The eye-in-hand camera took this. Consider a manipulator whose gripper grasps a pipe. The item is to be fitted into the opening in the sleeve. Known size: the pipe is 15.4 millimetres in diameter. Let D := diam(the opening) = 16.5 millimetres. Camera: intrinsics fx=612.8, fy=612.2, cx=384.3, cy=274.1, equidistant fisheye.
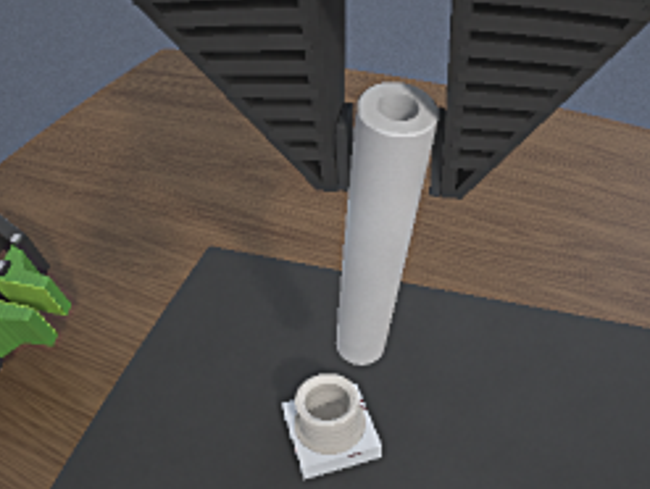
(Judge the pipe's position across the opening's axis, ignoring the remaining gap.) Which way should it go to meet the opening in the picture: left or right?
Left

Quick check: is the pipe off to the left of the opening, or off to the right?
It's off to the right.

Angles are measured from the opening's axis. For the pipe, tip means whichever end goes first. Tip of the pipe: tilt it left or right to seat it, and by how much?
Right by 4.3°

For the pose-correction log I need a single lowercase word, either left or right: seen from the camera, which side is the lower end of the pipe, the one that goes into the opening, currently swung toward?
left
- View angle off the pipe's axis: 26.6°
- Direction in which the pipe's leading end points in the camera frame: [-0.10, 0.54, 0.84]
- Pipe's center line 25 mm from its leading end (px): (366, 303)
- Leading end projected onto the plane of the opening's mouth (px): (363, 401)

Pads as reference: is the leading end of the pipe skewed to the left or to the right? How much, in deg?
7.2° left

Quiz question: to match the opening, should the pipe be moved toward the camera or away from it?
Away from it
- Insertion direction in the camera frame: [0.00, 0.73, 0.68]
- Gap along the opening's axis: 32 mm
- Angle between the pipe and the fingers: 15.2°
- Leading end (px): (360, 342)

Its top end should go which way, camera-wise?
Away from the camera.
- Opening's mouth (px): (326, 398)
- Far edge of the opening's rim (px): (325, 380)
